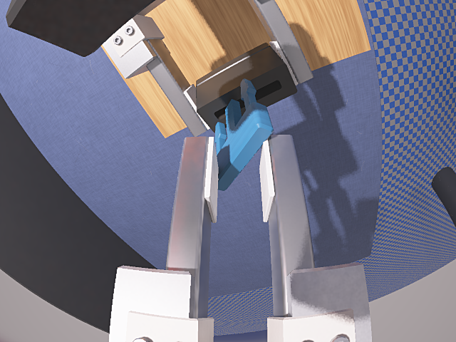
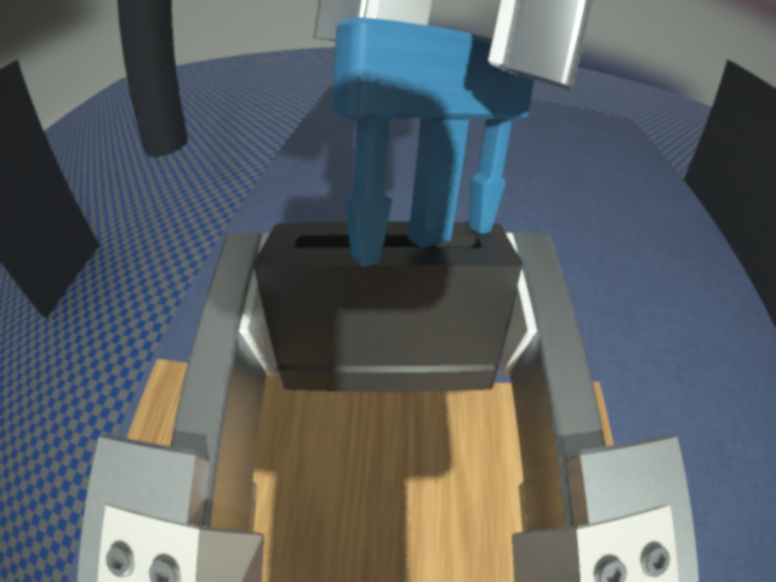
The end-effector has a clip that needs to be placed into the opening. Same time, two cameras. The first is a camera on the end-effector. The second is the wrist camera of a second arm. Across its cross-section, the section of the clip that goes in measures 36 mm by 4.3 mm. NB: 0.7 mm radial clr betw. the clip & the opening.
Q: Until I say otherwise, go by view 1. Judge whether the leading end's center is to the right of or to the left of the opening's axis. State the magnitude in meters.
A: 0.0082 m left

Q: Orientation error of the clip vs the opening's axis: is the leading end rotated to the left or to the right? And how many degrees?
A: 4 degrees right

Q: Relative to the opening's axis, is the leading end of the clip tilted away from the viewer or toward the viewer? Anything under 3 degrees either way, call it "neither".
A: neither

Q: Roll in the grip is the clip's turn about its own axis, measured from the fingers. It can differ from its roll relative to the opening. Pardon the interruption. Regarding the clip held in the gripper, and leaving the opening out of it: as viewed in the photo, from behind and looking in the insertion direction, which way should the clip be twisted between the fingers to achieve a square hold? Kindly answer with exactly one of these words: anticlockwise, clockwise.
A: anticlockwise

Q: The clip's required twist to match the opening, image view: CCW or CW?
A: CW

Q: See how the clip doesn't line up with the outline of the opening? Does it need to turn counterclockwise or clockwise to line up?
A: clockwise
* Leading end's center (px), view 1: (232, 105)
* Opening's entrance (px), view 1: (247, 100)
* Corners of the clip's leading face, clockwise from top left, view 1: (243, 78), (251, 81), (222, 128), (215, 126)
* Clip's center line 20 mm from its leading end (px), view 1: (235, 131)
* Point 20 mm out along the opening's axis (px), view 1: (255, 123)
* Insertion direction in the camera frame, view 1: [-0.12, -0.75, 0.65]
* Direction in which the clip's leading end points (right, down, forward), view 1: [-0.06, -0.78, 0.63]
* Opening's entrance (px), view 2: (387, 240)
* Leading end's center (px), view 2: (429, 241)
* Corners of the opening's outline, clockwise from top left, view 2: (298, 235), (477, 235), (483, 248), (292, 248)
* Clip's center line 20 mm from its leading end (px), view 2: (442, 139)
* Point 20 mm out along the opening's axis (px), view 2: (387, 141)
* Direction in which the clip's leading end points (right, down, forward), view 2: [-0.07, 0.82, 0.57]
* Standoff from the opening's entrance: 0.0011 m
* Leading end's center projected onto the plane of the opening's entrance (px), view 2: (428, 246)
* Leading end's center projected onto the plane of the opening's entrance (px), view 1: (231, 104)
